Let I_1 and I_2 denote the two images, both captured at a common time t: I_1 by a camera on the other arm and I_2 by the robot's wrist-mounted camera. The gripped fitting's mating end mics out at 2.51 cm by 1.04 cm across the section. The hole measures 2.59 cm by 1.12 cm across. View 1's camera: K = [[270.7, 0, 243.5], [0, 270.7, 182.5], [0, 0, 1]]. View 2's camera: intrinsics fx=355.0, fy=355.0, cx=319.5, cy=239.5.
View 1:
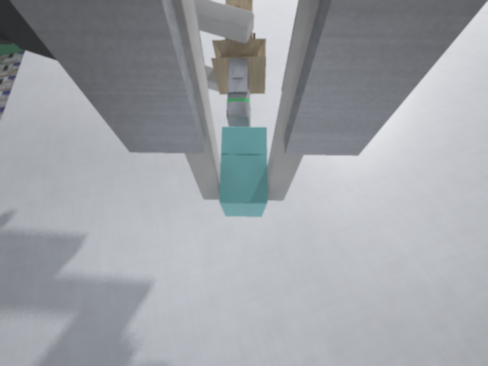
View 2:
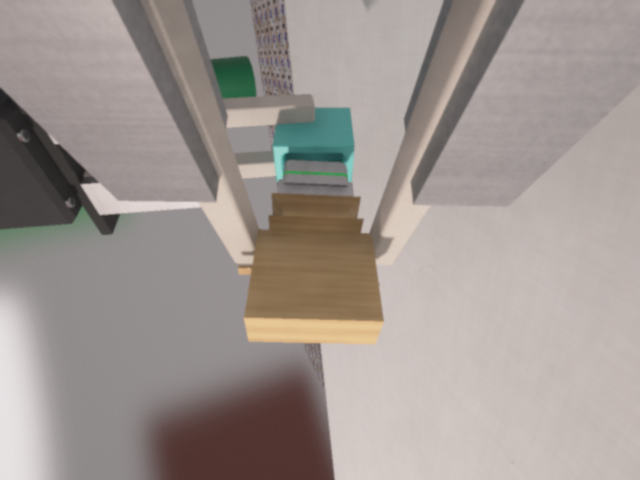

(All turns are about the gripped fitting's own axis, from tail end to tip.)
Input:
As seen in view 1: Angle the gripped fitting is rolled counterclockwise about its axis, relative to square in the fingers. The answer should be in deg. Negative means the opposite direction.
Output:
2
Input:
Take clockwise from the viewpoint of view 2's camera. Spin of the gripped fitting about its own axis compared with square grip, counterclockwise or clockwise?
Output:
clockwise
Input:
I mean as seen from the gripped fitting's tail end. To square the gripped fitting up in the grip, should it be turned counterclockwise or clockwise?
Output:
counterclockwise
